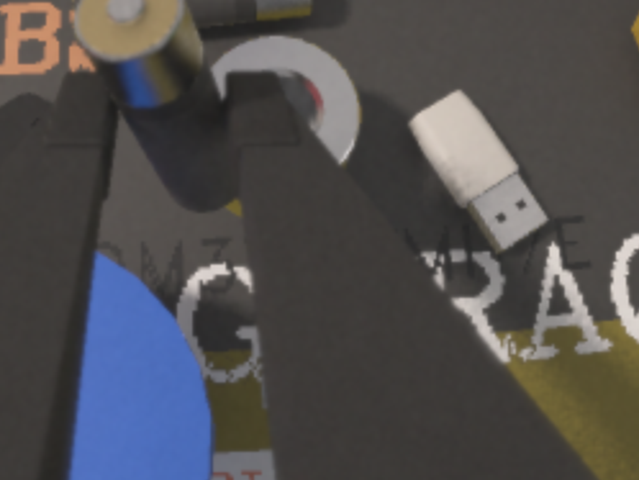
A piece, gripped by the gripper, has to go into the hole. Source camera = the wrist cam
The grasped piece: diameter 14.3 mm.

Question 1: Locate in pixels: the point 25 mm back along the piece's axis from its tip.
(172, 105)
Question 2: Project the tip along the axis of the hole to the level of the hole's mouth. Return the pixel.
(206, 186)
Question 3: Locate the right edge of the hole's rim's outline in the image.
(318, 111)
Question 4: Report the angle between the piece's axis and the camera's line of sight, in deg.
27
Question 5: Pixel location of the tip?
(206, 174)
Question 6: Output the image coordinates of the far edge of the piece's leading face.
(209, 136)
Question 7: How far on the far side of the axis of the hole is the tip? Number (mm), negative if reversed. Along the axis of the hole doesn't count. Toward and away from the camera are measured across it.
-15.5
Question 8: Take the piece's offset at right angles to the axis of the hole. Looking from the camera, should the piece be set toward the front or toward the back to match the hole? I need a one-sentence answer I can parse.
It should be set toward the back.
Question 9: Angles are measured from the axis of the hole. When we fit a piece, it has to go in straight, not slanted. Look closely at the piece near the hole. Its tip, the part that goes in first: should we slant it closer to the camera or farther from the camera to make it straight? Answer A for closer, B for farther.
B
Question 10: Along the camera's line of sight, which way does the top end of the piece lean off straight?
Away from the camera
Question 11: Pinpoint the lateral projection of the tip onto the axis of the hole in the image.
(280, 94)
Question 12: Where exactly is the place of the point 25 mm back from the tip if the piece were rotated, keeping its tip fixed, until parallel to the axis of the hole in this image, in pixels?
(202, 120)
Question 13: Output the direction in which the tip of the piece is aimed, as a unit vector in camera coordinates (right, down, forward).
[0.22, 0.48, 0.85]
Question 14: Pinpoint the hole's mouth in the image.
(278, 109)
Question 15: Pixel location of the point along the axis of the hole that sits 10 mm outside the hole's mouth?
(281, 87)
